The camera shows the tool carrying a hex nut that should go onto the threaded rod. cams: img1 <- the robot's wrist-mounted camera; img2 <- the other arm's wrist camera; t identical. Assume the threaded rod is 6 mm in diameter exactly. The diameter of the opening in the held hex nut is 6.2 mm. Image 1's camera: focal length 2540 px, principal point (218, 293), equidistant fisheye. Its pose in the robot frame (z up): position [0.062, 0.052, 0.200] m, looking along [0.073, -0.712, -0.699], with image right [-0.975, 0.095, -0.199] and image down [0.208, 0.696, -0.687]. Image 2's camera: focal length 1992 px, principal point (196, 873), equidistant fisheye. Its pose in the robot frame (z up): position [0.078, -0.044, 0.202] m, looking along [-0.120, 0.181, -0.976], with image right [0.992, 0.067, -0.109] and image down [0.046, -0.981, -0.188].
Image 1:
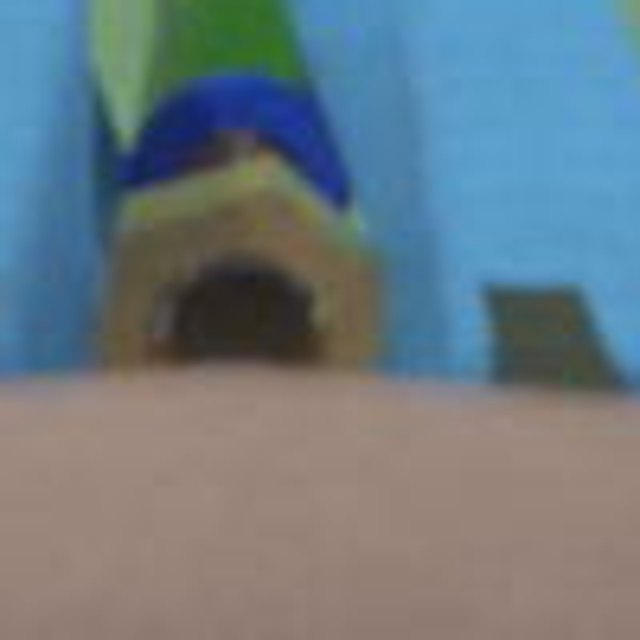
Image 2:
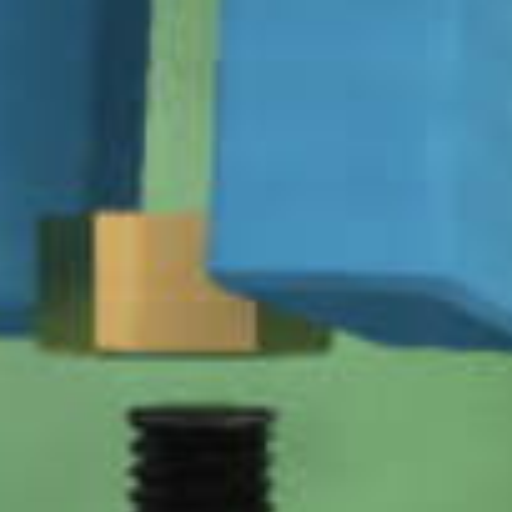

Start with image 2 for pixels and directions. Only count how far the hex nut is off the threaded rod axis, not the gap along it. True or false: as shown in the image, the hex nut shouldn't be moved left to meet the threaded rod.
True

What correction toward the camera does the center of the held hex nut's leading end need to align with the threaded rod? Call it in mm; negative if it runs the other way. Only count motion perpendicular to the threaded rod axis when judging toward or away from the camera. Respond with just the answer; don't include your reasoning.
-2

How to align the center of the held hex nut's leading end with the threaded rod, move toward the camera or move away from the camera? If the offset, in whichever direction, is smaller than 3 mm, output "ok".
ok
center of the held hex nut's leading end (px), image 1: (237, 297)
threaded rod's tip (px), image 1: (238, 335)
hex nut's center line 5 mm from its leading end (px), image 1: (237, 340)
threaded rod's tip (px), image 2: (202, 409)
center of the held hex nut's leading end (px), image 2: (183, 353)
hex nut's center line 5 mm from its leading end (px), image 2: (184, 219)
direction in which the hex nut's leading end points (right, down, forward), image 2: [-0.01, 0.95, 0.30]
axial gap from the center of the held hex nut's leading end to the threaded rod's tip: 2 mm
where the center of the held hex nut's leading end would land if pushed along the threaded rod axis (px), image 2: (183, 412)
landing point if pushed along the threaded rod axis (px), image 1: (237, 279)
